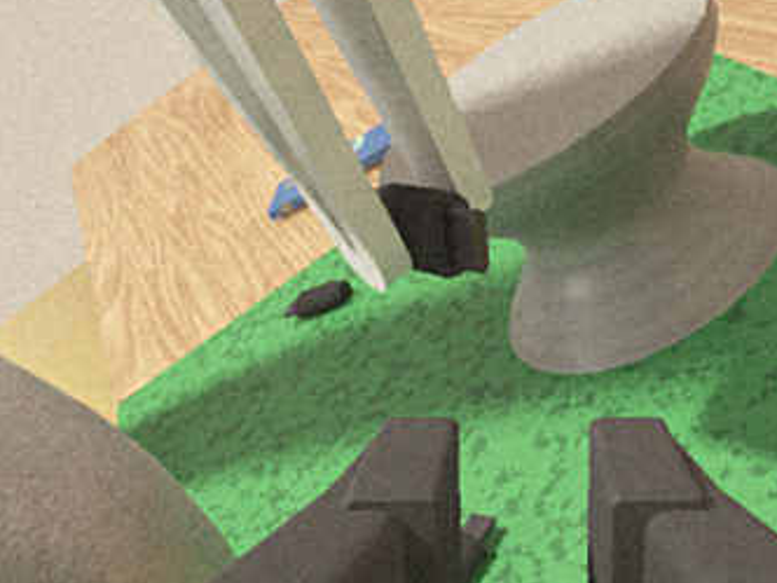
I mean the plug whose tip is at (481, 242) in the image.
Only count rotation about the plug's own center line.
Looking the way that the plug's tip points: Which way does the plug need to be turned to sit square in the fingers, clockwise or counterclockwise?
clockwise
